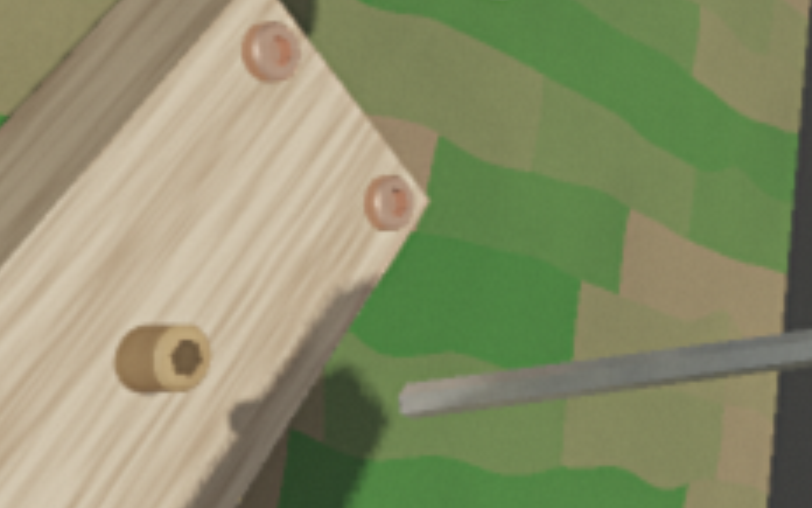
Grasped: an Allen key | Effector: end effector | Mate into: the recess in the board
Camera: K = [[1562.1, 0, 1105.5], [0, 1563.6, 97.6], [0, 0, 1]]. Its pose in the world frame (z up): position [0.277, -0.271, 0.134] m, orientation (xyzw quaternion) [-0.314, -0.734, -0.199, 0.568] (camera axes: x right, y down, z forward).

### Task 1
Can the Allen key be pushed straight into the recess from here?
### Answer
No. Swing the Allen key's tail end 6 degrees down in the image and 8 degrees closer to the camera, pivoting on its tip. Turn it 12 degrees counterclockwise, as seen from its tail end. Shift the Allen key 4 mm up in the image and 6 mm closer to the camera. Then guide it straight in.

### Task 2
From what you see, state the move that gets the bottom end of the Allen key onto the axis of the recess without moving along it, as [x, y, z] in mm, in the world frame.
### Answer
[0.2, -6.9, 0.0]

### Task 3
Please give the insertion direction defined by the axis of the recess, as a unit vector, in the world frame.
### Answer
[0.00, 0.00, -1.00]

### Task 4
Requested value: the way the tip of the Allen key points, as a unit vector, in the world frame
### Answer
[0.16, -0.04, -0.99]

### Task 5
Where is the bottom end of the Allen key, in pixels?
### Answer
(407,401)

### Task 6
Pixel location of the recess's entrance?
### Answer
(186,357)

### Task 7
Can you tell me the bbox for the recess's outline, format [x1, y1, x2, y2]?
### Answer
[170, 339, 202, 376]

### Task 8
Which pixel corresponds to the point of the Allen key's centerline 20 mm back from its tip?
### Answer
(628,372)

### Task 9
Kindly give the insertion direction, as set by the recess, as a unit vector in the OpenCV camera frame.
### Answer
[-0.96, 0.06, 0.28]

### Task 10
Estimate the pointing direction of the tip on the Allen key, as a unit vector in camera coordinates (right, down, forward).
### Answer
[-0.98, 0.15, 0.13]

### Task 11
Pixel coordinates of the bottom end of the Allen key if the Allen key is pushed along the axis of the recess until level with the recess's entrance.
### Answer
(236,403)

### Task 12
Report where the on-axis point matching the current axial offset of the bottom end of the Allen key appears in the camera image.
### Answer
(361,353)
